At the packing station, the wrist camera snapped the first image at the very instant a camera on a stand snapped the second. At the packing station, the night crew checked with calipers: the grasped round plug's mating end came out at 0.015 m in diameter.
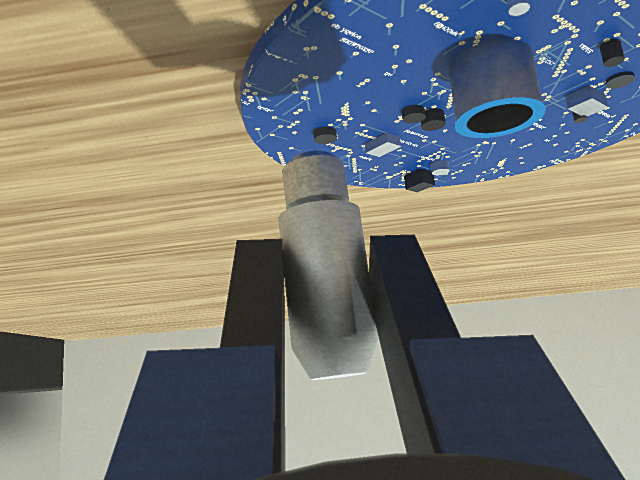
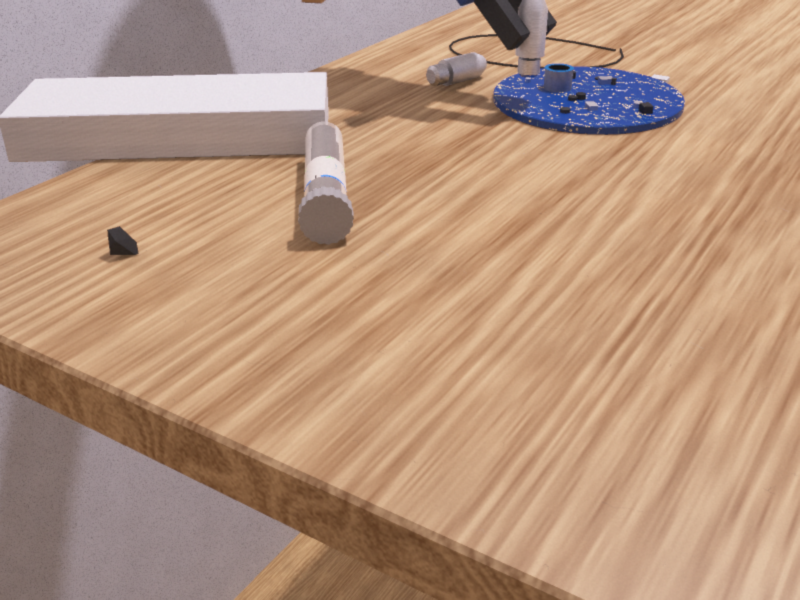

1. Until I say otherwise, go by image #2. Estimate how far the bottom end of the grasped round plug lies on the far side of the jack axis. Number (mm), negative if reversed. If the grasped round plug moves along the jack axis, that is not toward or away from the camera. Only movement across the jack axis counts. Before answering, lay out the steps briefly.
Image #2: leading end at (528, 75), jack at (559, 67)
Image #1: leading end at (312, 160), jack at (499, 119)
Let g be the gap along the axis, d the offset away from image #2's camera, and s the offset to the right in image #2
s ≈ -20.8 mm
In image #2 it looks -6.2 mm out along the axis: 0.96 g + 0.28 d = -6.2
In image #1 it looks -43.6 mm across the axis (right is positive): 0.98 d + 0.2 s = -43.6
Solving: g = 5.3 mm, d = -40.2 mm
Final answer: -40.2

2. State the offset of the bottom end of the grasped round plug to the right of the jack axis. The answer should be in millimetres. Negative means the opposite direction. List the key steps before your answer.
Leading end at (528, 75), jack at (559, 67)
Gap along the axis ≈ 5.4 mm
Pushed straight in, it lands at (527, 83)
Its miss has a component of 30.1 px left
Scale that way ≈ 1.45 px/mm
Offset = 30.1 / 1.45 = 20.8 mm
Final answer: -20.8

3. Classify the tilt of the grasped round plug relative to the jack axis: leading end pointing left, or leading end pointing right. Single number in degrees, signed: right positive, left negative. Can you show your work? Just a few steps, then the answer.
Leading end at (528, 75)
30 mm back along its center line: (531, 30)
If it were straight, that would be at (531, 30)
The difference has a component of 0.2 px right
At about 1.53 px/mm, that's 0.2 / 1.53 = 0.1 mm
Its tail end leans asin(0.1 / 30) = 0° that way
Final answer: 0

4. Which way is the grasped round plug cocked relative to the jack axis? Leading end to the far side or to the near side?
near side
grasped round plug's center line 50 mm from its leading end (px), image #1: (338, 370)
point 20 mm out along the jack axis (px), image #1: (512, 198)
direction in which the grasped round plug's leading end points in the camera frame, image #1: [-0.12, -0.96, 0.27]
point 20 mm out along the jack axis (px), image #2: (561, 39)
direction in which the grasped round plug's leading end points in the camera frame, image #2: [-0.01, 0.88, 0.47]
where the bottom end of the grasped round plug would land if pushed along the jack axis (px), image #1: (310, 139)
